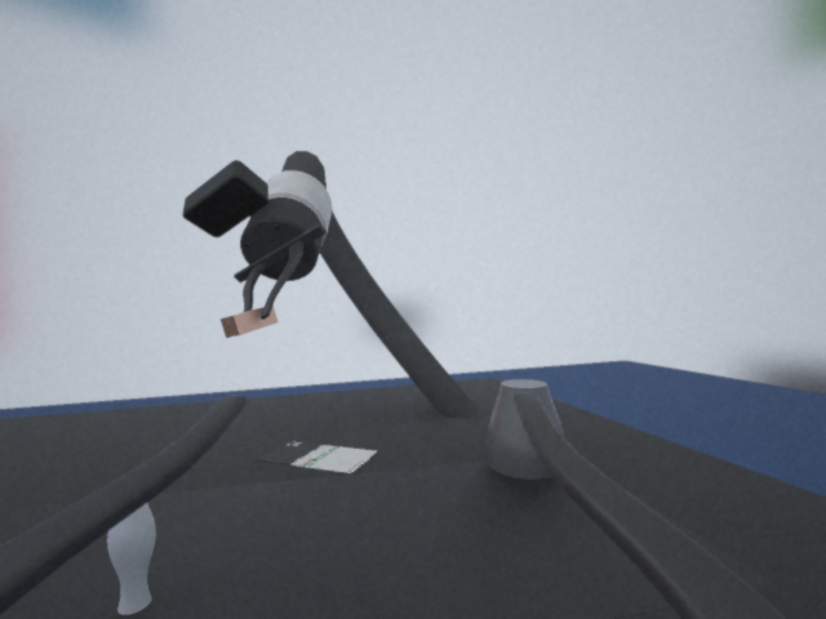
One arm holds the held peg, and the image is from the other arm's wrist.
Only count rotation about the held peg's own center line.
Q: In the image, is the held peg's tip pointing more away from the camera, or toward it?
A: Toward
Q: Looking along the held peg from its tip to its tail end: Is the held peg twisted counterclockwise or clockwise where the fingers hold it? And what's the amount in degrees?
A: Clockwise, 13°
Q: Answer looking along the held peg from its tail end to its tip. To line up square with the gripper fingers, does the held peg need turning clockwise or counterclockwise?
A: Clockwise
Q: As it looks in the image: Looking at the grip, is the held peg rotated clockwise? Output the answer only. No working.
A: Yes
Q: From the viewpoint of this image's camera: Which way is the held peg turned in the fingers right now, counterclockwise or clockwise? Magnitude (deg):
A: Clockwise, 13°
